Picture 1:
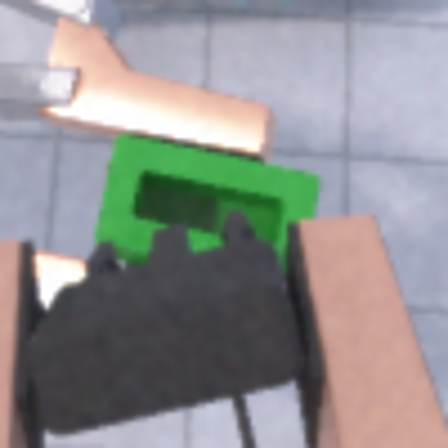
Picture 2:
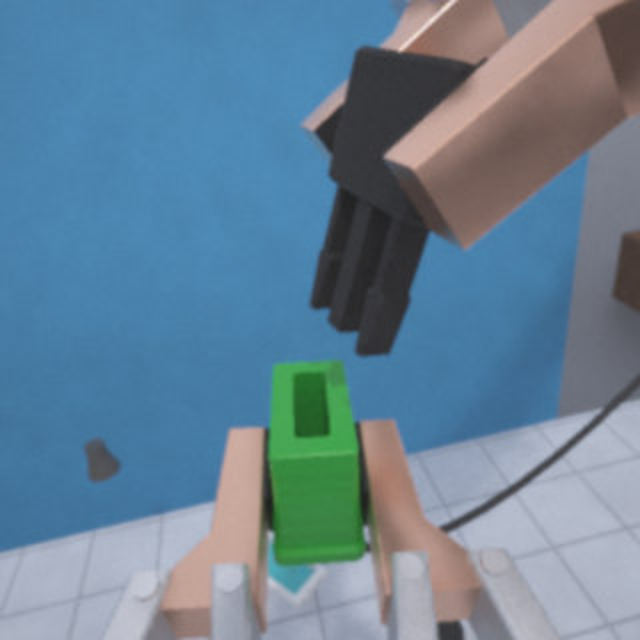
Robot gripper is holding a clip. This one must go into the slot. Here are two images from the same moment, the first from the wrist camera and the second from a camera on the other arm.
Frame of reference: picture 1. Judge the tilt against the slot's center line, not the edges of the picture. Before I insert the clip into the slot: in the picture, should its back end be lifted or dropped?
Lifted
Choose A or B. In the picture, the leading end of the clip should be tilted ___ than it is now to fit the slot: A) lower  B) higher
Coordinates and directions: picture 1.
A
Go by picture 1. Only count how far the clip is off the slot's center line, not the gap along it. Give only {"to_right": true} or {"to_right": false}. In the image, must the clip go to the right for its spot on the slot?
{"to_right": true}
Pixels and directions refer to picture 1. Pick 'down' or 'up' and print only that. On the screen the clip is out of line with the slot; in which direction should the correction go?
up
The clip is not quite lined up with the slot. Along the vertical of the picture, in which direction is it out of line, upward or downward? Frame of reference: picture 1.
Downward
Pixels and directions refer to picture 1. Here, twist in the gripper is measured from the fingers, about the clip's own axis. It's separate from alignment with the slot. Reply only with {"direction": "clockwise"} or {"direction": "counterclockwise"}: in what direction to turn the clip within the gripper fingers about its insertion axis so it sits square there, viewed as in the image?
{"direction": "clockwise"}
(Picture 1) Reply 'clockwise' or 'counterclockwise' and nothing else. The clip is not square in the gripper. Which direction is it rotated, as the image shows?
counterclockwise
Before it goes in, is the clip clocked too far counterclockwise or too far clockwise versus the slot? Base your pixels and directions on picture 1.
counterclockwise
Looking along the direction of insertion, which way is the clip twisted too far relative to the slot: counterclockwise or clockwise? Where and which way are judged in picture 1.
counterclockwise
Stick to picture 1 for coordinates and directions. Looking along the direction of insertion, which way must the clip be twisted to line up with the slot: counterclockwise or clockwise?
clockwise
